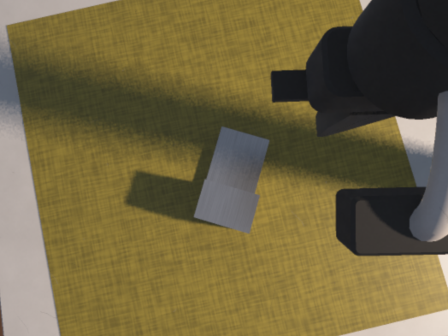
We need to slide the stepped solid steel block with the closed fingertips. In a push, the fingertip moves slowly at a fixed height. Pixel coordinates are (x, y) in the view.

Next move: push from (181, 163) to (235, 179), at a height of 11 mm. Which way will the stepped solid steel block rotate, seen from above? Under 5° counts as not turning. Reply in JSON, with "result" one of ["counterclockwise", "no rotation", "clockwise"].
{"result": "clockwise"}
